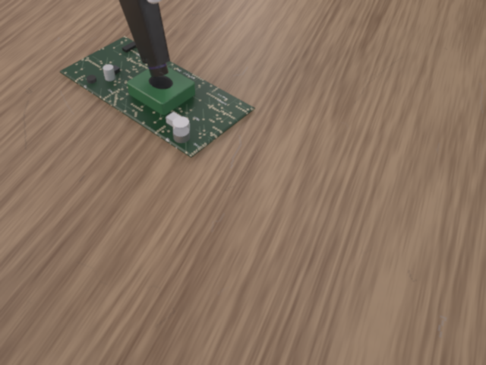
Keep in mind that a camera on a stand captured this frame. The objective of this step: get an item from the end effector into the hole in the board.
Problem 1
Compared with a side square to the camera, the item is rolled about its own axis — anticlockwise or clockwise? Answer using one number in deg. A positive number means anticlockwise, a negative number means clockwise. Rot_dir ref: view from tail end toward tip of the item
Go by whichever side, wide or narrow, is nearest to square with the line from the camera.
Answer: 22

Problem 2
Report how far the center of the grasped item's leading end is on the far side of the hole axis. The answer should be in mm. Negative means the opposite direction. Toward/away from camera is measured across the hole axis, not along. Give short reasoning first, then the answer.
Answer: Tip at (159, 74), hole at (160, 81)
Gap along the axis ≈ 4.7 mm
Pushed straight in, it lands at (160, 82)
Its miss has a component of 0.0 px nearer to the camera
Scale that way ≈ 1.21 px/mm
Offset = 0.0 / 1.21 = 0.0 mm
Answer: 0.0

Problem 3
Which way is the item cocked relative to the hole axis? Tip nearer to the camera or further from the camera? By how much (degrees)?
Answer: nearer, 25 degrees

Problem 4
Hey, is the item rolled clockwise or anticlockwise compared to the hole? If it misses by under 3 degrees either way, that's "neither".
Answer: clockwise

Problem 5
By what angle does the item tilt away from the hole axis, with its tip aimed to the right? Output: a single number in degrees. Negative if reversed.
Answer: 9

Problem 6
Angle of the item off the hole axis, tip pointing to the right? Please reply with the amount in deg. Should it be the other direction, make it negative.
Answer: 9

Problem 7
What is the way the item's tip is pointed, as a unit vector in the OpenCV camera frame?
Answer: [0.22, 0.89, 0.41]

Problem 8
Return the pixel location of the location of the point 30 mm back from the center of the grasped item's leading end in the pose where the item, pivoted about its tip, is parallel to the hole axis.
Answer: (152, 19)

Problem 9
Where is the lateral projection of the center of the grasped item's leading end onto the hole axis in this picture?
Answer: (159, 74)
